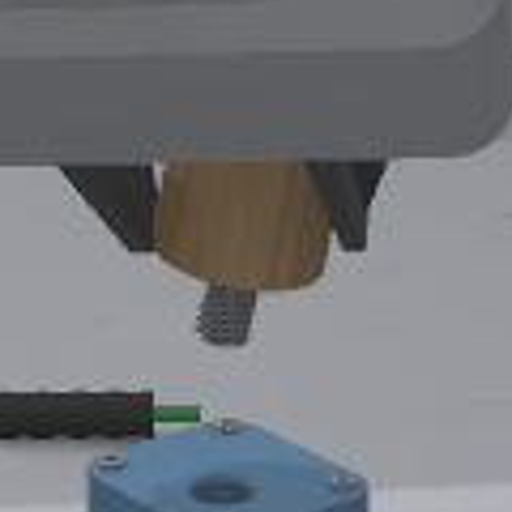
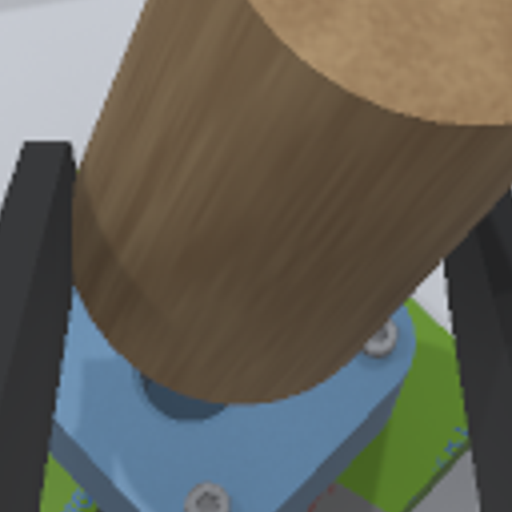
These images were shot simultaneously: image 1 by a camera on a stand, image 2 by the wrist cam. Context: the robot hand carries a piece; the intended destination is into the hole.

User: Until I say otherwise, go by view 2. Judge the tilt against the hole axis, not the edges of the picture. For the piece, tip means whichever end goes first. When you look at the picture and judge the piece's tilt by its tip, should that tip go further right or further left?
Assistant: The tip should go further right.
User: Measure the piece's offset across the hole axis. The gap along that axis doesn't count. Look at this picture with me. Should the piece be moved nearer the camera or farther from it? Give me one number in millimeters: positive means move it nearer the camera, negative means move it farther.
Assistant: -2.0 mm
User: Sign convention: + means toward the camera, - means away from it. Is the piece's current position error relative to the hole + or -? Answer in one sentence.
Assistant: The error is +.
